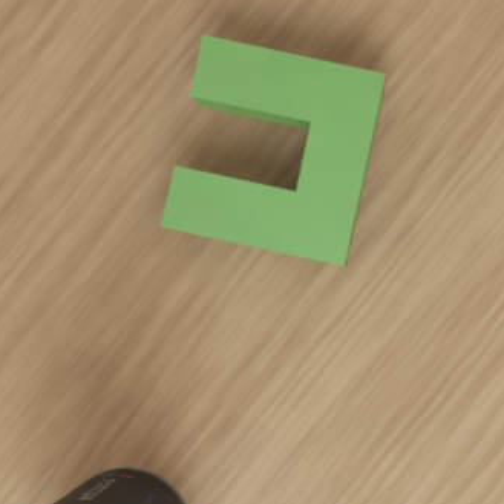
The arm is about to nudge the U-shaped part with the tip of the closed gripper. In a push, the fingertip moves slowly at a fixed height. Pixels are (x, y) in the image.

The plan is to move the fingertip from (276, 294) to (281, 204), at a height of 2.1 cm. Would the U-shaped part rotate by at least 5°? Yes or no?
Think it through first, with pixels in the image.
In the image, it goes mostly up.
The center of mass is at (286, 156).
The push's line passes through the center of mass.
Pushing up, through the center of mass, slides it with almost no turn.
Answer: No
